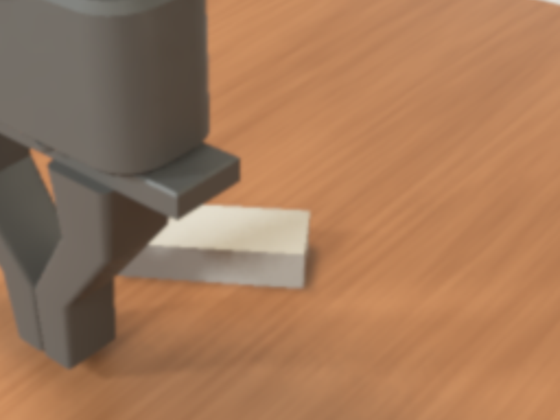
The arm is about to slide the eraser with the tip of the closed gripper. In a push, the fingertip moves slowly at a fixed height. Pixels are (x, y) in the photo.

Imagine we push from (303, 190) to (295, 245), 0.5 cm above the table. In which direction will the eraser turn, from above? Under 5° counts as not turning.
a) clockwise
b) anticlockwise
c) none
a
